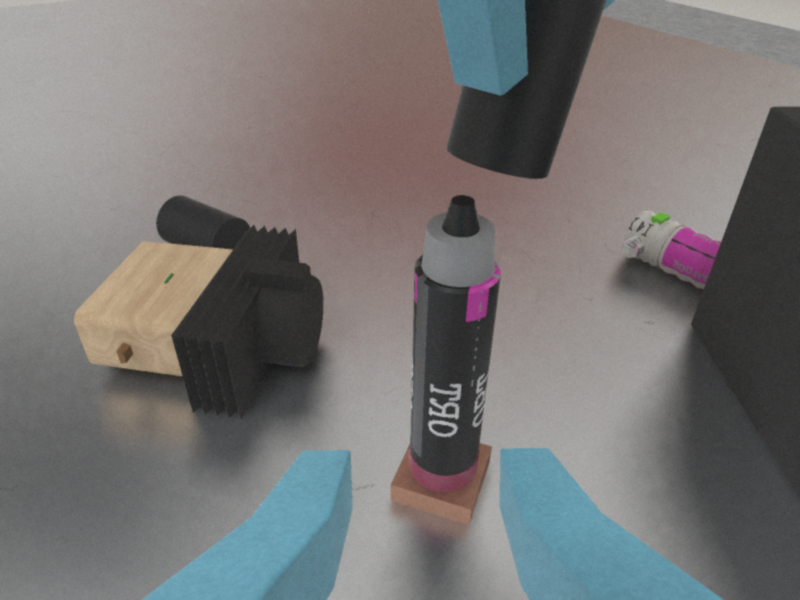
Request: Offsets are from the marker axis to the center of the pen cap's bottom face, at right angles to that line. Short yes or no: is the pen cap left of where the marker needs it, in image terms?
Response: No
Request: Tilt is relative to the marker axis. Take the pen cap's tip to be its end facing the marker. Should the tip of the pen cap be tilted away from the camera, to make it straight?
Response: Yes
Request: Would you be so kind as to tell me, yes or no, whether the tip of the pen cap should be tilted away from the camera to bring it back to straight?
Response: Yes
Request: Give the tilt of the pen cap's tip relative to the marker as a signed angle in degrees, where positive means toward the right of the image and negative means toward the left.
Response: -11°
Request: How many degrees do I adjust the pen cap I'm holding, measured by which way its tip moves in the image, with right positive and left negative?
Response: 11°
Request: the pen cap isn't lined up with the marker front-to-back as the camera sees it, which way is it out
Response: back, away from the camera
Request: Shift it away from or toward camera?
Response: Toward
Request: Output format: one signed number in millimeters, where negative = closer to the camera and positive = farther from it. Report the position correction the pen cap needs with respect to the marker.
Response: -7.3
